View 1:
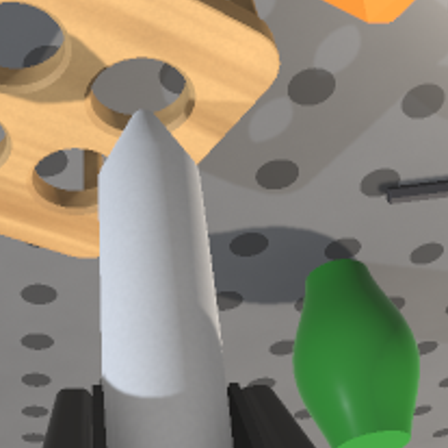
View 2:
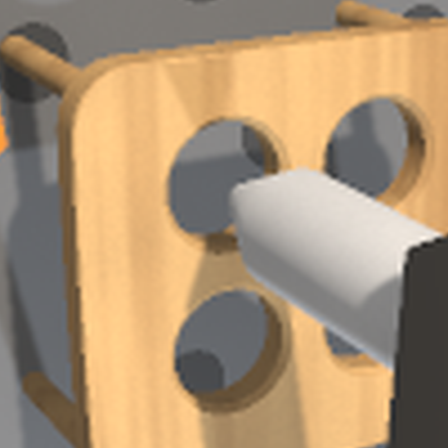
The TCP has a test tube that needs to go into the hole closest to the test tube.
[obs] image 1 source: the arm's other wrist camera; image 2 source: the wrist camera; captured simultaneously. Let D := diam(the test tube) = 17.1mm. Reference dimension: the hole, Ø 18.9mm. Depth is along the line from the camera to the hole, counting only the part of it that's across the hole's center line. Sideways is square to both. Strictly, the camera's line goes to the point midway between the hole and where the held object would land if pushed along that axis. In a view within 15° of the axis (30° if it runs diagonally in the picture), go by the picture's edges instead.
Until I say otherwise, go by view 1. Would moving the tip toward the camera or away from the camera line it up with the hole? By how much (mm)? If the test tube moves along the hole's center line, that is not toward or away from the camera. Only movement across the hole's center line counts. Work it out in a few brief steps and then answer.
View 1: tip at [143, 118], hole at [140, 100]
View 2: tip at [241, 198], hole at [228, 185]
Let g be the gap along the axis, d the offset away from view 1's camera, and s the offset to the right in view 1
s ≈ 0.4 mm
In view 1 it looks 3.2 mm out along the axis: 0.66 g + 0.75 d = 3.2
In view 2 it looks 0.6 mm across the axis (down is positive): -0.94 d - 0.34 s = 0.6
Solving: g = 5.7 mm, d = -0.8 mm
=> 0.8 mm away

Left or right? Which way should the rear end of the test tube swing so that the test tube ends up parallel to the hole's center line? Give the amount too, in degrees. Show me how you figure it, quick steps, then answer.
Tip at [143, 118]
50 mm back along its center line: [162, 363]
If it were straight, that would be at [162, 364]
The difference has a component of 0.1 px right
At about 7.1 px/mm, that's 0.1 / 7.1 = 0.0 mm
Its rear end leans asin(0.0 / 50) = 0° that way
=> 0 degrees
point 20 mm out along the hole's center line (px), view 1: [146, 178]
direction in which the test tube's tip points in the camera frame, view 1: [-0.01, -0.81, 0.59]
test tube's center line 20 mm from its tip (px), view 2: [311, 239]
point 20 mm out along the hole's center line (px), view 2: [296, 225]
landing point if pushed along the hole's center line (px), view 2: [223, 187]
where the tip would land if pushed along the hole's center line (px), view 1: [141, 97]
